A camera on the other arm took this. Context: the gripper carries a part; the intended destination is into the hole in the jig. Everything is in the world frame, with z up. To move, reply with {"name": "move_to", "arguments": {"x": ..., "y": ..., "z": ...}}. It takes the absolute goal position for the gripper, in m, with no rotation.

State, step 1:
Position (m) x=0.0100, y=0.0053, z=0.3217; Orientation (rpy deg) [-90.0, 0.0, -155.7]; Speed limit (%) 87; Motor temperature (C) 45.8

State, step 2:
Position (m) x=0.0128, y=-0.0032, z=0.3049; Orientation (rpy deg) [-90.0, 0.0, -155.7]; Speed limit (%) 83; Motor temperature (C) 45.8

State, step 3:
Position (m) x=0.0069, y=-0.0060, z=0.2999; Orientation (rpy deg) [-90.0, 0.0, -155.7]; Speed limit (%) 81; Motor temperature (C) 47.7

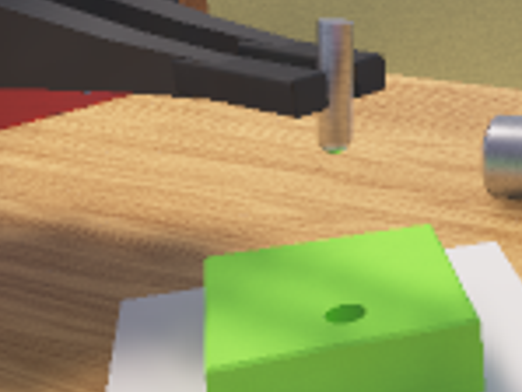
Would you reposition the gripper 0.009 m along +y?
{"name": "move_to", "arguments": {"x": 0.0069, "y": 0.0030, "z": 0.2999}}
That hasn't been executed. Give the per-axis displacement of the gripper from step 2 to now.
x=-0.0059, y=-0.0028, z=-0.0050
